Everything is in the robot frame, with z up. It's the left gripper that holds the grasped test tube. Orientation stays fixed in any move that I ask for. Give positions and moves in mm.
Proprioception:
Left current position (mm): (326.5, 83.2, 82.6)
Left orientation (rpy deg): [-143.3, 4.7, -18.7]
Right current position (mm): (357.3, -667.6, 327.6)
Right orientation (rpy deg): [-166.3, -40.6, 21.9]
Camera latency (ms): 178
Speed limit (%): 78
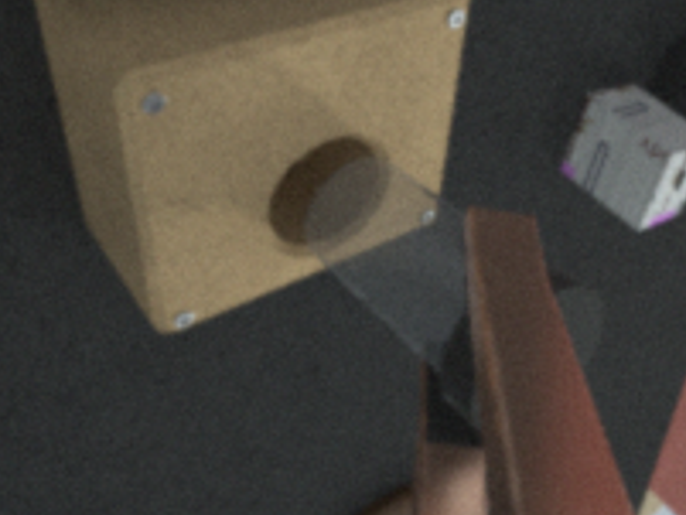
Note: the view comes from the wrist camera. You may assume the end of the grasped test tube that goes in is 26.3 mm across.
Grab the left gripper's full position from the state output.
(326.5, 83.2, 82.6)
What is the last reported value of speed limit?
78%
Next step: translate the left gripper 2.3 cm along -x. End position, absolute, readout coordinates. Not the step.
(303.5, 83.2, 82.6)
